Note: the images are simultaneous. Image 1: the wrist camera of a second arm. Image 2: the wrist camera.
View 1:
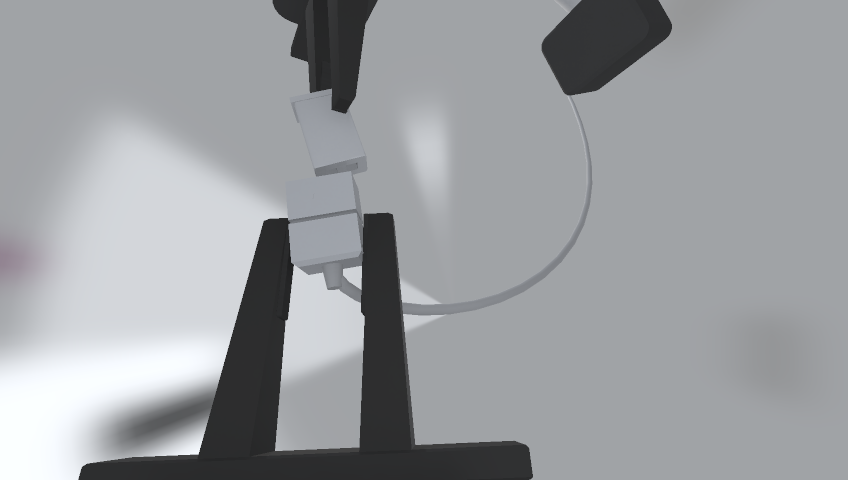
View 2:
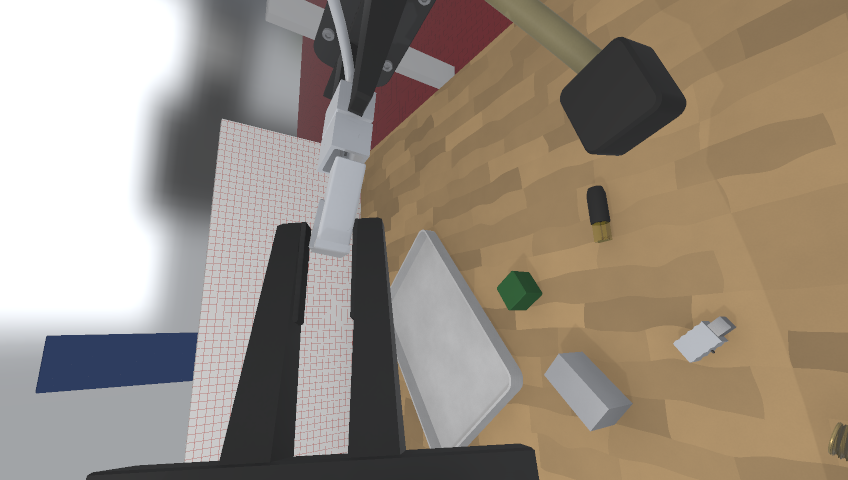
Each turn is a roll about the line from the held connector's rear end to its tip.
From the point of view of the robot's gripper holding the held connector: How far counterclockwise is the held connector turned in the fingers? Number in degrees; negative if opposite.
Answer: -22

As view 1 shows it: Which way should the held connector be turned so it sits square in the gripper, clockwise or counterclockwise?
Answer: clockwise

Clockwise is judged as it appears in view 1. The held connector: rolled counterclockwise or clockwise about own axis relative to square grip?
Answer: counterclockwise

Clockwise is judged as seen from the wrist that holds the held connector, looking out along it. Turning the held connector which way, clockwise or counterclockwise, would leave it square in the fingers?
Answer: counterclockwise
